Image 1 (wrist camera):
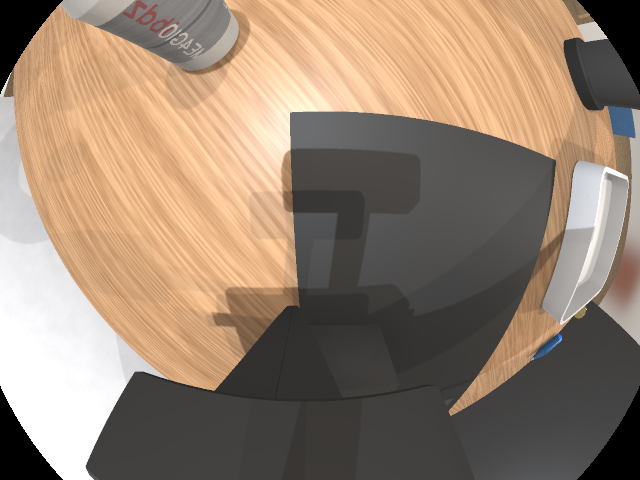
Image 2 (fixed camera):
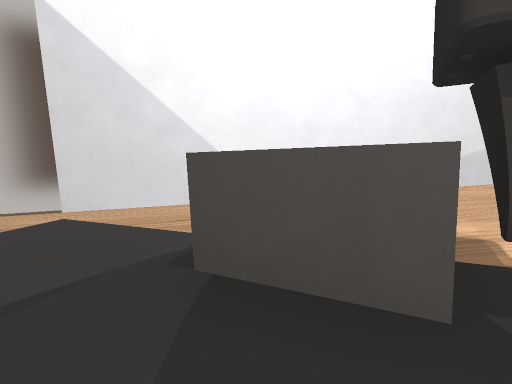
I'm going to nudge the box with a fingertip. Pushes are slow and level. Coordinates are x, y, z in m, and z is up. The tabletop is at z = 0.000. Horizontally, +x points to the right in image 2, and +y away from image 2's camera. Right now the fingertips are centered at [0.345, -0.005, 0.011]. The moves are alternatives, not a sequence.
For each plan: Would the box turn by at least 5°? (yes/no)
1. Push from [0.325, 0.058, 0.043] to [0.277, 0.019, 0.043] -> no
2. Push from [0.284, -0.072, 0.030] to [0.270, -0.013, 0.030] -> yes
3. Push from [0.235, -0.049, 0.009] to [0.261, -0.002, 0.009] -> no
